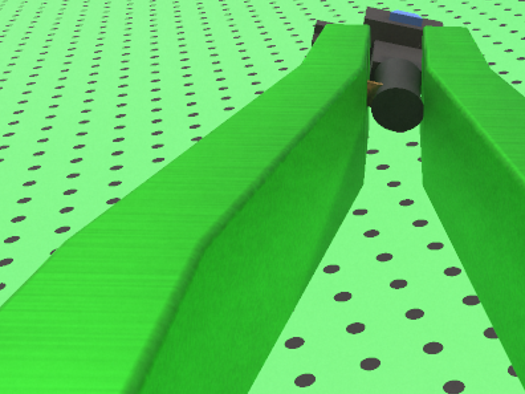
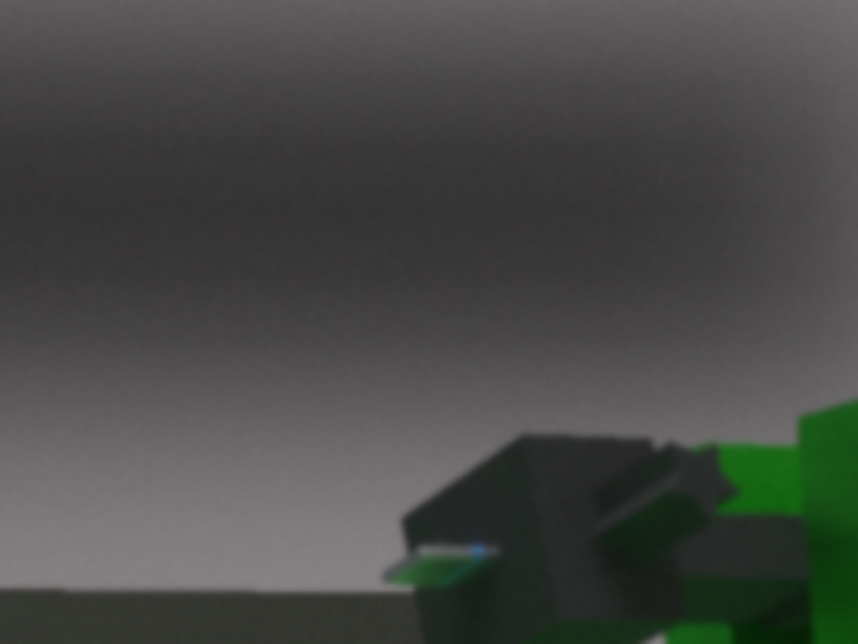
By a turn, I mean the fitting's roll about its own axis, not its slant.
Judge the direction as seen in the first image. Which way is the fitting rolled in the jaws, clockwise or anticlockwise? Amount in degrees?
11° clockwise
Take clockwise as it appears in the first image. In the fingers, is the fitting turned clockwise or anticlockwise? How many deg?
11° clockwise
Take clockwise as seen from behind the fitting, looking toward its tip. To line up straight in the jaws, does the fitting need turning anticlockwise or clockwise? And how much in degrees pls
11° anticlockwise
